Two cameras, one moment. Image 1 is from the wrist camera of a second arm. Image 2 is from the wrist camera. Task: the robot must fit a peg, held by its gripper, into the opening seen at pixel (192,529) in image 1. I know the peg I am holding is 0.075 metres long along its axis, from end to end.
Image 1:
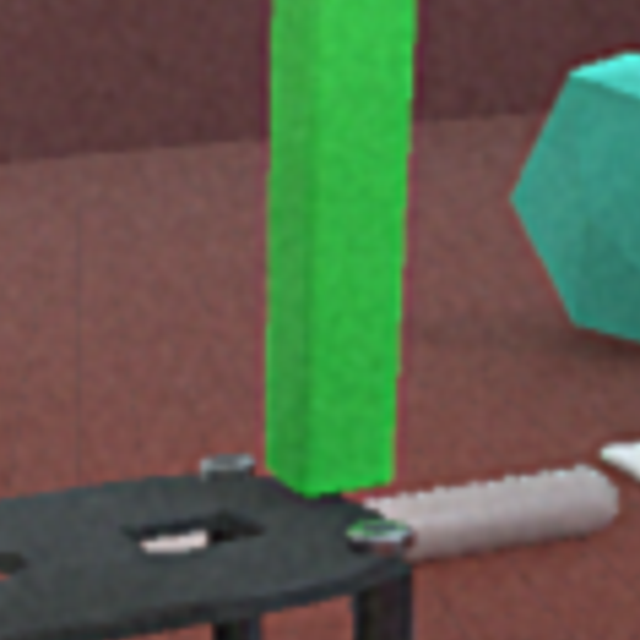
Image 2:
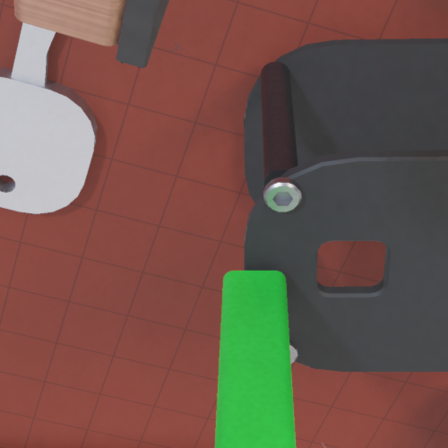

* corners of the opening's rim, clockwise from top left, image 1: [116, 526], [223, 508], [271, 532], [157, 552]
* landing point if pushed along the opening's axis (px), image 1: [328, 496]
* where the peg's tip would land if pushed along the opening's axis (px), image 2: [254, 286]
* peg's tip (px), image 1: [327, 477]
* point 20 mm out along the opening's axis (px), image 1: [177, 292]
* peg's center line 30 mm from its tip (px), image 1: [338, 130]
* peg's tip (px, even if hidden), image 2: [254, 294]
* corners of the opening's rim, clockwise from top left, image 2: [318, 243], [388, 242], [384, 295], [316, 295]
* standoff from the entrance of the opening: 1.7 mm
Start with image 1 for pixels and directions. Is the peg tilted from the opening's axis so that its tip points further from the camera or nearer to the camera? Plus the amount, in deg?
further, 8°
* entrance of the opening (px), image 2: [351, 269]
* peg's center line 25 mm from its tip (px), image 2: [255, 413]
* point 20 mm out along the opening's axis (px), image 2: [367, 374]
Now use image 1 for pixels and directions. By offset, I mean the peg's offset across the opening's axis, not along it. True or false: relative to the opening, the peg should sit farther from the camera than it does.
False
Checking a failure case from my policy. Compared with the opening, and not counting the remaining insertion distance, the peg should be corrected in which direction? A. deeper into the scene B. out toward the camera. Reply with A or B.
B
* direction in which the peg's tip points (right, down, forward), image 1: [0.05, 0.90, 0.43]
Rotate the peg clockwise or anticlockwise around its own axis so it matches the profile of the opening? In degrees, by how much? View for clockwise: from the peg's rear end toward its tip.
0°
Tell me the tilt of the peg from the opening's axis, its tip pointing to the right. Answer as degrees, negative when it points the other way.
-4
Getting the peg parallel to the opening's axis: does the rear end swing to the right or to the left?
left
